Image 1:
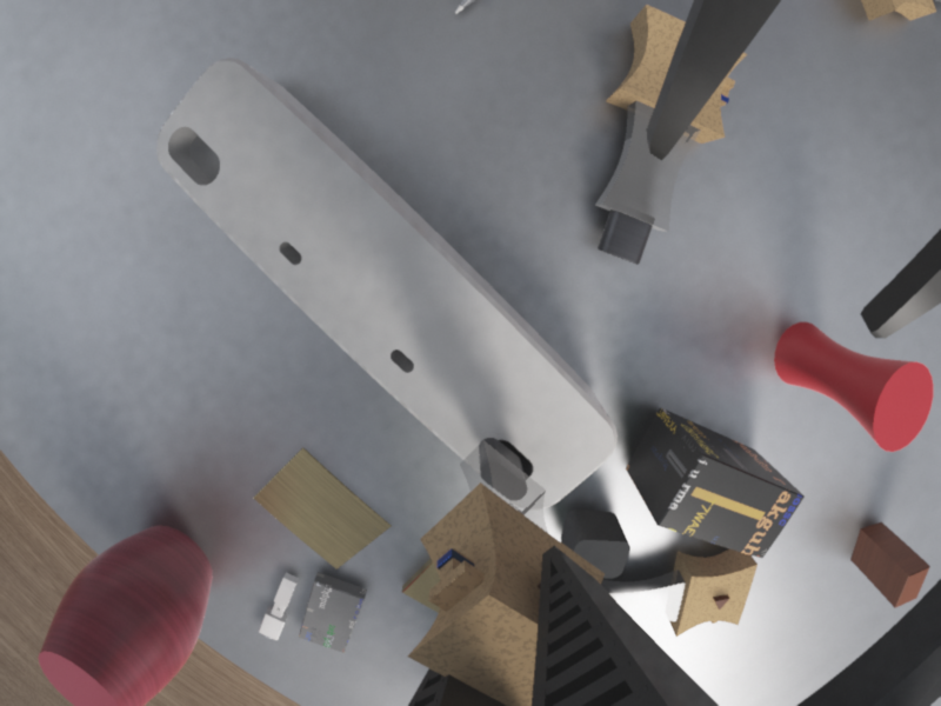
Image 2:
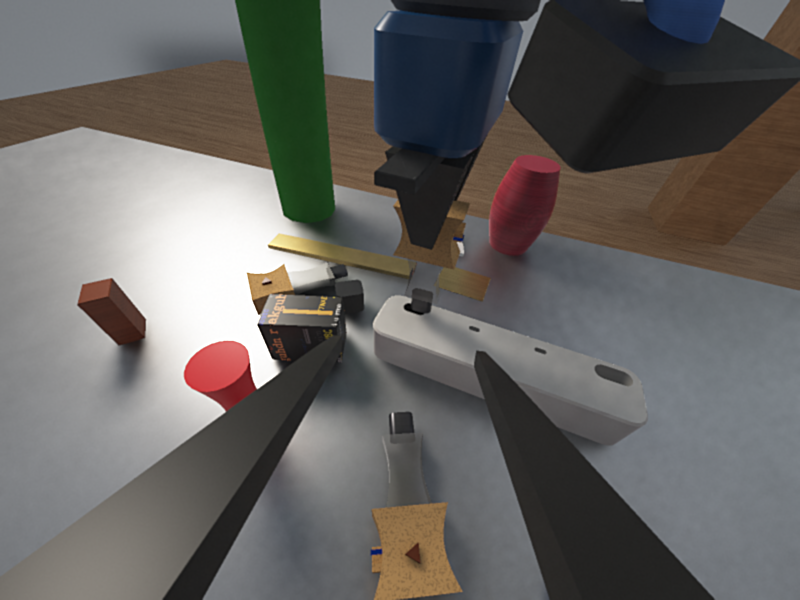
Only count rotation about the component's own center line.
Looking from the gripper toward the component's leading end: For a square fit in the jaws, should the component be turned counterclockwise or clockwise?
Clockwise

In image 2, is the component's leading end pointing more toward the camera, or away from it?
Away
